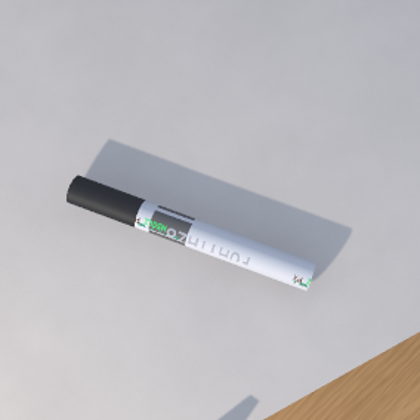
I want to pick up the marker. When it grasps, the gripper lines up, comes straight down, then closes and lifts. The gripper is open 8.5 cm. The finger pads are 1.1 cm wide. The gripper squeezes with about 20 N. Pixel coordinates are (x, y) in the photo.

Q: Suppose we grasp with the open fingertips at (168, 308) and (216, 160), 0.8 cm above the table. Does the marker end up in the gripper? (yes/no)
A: yes
